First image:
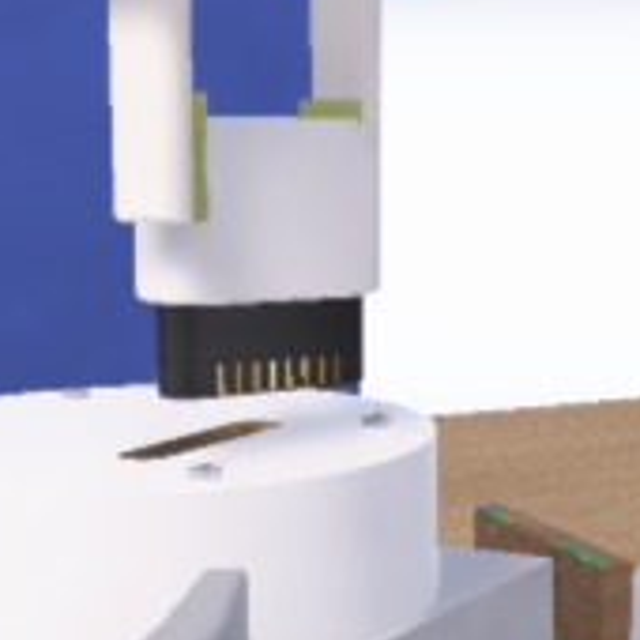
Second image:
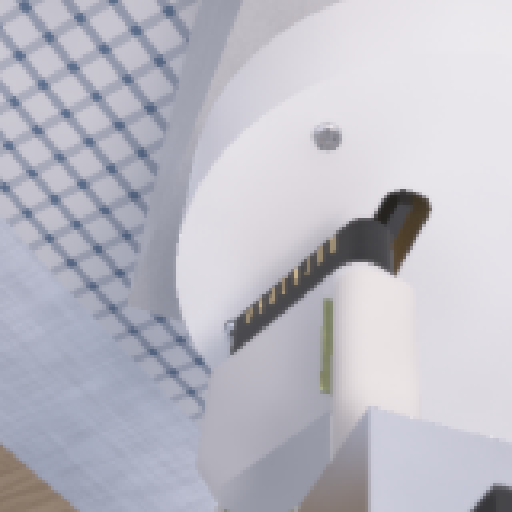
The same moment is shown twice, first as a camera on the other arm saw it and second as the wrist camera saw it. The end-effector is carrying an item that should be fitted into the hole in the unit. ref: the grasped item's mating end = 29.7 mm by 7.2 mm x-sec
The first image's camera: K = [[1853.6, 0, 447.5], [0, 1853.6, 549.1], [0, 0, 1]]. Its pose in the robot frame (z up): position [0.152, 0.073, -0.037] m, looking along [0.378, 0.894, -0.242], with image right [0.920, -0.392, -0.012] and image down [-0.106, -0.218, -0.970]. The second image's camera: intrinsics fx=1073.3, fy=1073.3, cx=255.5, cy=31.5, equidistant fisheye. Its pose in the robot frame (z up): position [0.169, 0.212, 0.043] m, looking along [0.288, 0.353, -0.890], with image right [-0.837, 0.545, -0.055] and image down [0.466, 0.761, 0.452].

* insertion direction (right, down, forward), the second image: [0.05, -0.45, 0.89]
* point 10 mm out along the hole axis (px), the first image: [198, 362]
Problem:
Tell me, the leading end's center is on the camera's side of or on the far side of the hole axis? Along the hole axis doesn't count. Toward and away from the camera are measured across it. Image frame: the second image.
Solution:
camera's side
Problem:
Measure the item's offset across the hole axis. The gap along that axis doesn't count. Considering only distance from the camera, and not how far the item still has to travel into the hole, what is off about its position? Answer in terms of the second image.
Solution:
It is too close to the camera
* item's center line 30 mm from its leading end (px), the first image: [261, 146]
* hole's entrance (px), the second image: [373, 268]
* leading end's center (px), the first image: [264, 389]
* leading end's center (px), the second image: [310, 283]
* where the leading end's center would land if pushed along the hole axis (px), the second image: [310, 252]
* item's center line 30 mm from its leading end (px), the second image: [301, 446]
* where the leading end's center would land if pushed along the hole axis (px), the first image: [266, 444]
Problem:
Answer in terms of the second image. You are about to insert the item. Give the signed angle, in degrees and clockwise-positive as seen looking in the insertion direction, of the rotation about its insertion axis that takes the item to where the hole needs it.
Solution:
-19.9°
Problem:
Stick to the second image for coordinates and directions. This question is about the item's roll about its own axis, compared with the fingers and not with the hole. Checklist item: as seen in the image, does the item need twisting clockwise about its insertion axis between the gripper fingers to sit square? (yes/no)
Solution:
No
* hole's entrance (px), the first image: [202, 439]
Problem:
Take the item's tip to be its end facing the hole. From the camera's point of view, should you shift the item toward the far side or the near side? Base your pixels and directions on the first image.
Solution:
The far side
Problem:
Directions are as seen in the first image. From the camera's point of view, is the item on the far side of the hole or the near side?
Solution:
The near side
